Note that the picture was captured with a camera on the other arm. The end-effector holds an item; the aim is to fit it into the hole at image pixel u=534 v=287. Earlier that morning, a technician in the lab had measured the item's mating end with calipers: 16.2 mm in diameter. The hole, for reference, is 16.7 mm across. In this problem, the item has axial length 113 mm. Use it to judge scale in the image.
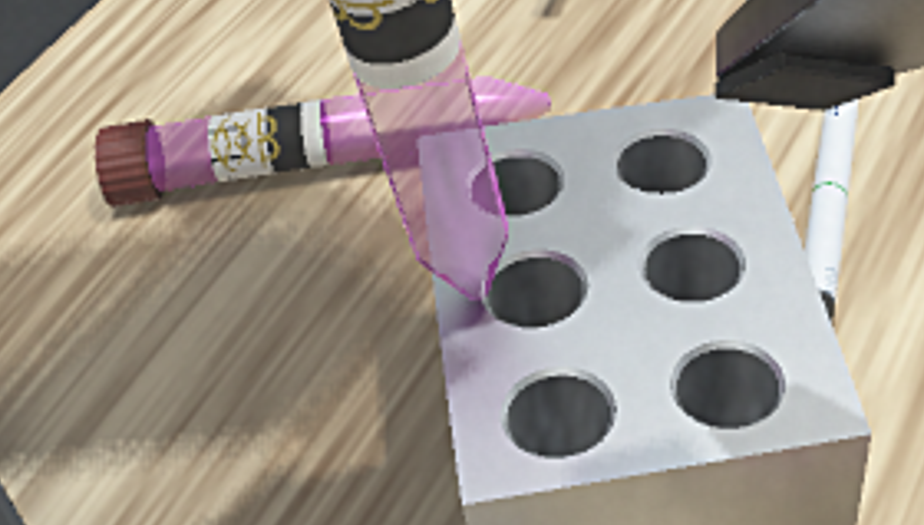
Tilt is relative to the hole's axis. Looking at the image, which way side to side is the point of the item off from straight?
Right

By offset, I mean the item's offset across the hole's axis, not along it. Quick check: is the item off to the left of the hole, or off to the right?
It's off to the left.

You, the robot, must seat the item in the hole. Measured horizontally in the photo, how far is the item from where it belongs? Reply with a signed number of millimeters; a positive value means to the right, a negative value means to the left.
-9.8 mm

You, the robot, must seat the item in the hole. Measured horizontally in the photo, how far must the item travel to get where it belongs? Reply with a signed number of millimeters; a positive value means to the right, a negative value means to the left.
+9.8 mm

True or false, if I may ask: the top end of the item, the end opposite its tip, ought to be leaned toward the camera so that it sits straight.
False
